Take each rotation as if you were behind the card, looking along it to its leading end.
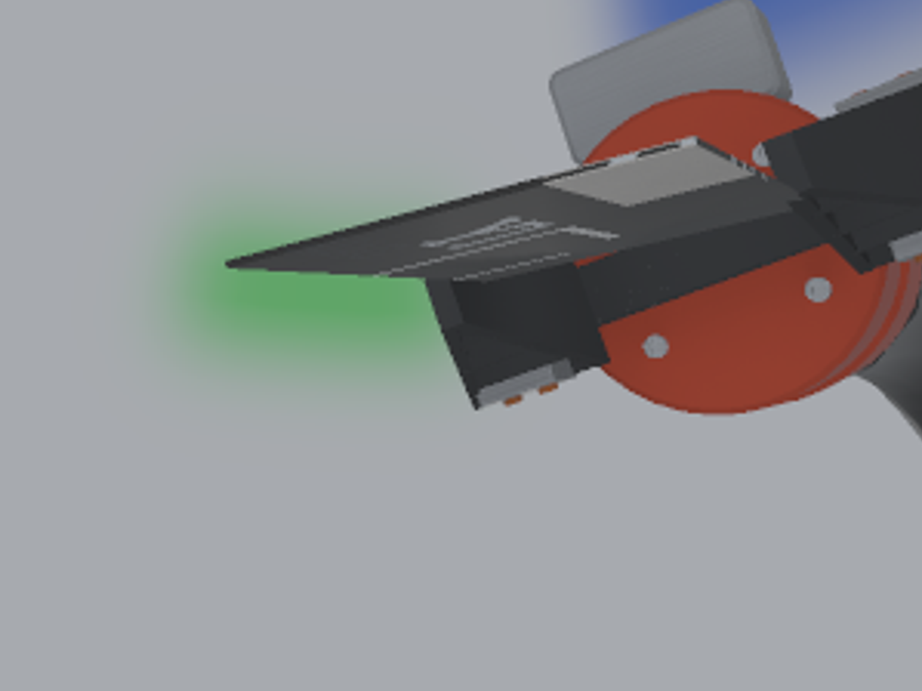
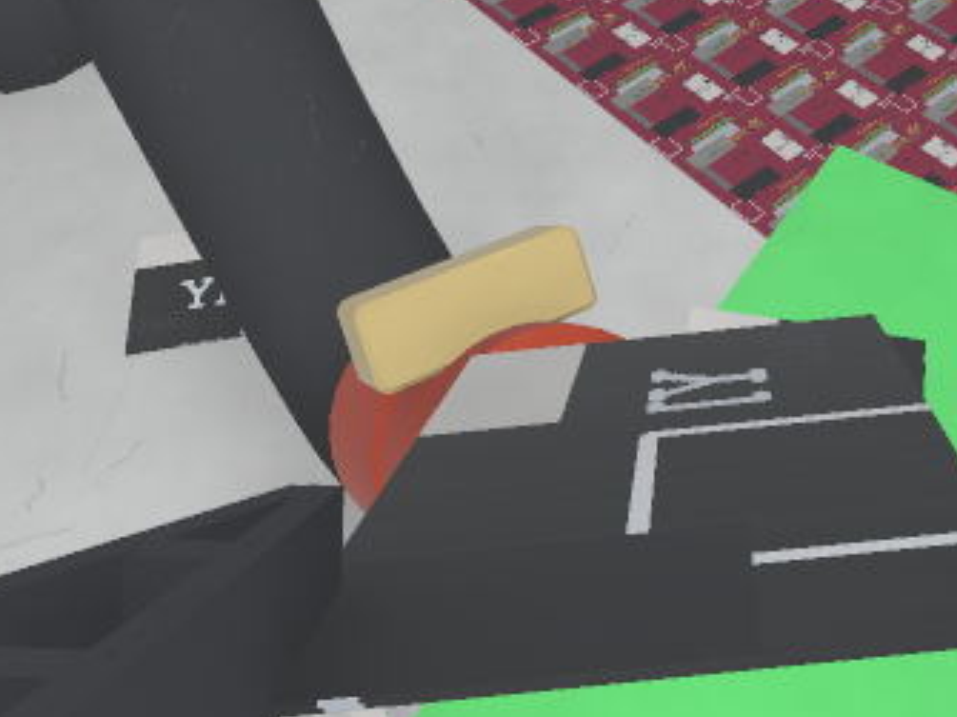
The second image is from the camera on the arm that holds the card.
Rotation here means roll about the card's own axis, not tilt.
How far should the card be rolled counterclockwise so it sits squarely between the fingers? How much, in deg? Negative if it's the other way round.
-8.4
